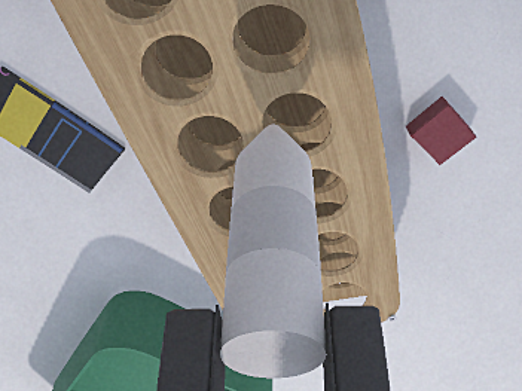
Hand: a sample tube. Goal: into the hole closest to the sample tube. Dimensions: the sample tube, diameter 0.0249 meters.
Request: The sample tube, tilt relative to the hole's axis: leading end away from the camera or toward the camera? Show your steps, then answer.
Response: Leading end at (273, 131)
50 mm back along its center line: (273, 229)
If it were straight, that would be at (270, 213)
The difference has a component of 17.2 px away from the camera
At about 2.76 px/mm, that's 17.2 / 2.76 = 6.2 mm
Its rear end leans asin(6.2 / 50) = 7° that way, so its leading end points toward the camera
=> Toward
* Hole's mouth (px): (297, 125)
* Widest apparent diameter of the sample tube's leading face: 17 px
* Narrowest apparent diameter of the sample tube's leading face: 14 px
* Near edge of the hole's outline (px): (296, 93)
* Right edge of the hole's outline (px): (331, 125)
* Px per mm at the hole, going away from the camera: 2.4
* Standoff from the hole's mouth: 2.5 mm
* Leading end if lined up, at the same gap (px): (297, 127)
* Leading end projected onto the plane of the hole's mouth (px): (273, 128)
